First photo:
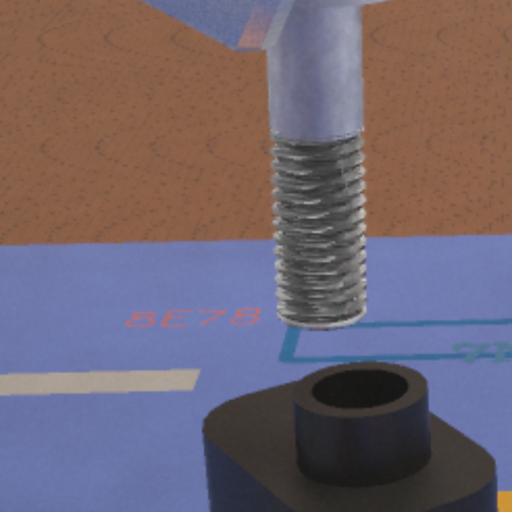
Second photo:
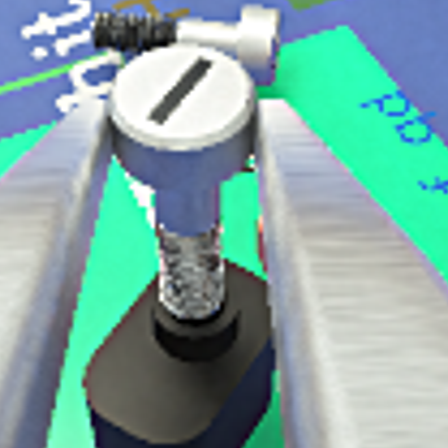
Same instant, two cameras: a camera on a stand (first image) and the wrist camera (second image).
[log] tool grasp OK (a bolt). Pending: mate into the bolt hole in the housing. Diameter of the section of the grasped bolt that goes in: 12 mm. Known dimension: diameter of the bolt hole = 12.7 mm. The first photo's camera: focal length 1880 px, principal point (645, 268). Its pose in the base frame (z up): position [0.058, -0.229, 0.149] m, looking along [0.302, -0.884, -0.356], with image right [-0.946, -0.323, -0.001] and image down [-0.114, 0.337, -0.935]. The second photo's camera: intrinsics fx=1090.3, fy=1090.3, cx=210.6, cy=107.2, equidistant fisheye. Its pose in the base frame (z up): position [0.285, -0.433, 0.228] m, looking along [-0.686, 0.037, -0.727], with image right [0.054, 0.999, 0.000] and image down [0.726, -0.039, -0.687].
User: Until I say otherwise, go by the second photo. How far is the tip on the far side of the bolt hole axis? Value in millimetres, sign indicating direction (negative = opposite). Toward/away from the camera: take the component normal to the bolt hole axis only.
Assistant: -5.3
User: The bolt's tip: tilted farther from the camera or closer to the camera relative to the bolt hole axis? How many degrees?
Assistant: Closer, 1.7°
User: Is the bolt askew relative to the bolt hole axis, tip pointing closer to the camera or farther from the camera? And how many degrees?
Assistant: Closer, 1.7°
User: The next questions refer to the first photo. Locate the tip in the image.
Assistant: (322, 315)
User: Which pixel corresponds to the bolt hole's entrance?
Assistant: (360, 388)
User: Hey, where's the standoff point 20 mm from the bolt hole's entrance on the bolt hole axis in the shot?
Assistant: (351, 245)
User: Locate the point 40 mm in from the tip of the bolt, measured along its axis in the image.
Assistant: (313, 12)
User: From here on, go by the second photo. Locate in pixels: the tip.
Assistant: (192, 295)
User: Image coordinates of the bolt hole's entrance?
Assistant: (195, 299)
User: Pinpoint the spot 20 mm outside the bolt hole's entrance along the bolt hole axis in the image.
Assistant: (193, 240)
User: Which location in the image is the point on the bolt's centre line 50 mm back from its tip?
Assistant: (182, 107)
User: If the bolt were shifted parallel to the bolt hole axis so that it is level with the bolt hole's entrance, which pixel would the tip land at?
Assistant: (193, 321)
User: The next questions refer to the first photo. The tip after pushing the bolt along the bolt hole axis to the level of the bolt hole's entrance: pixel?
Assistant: (326, 381)
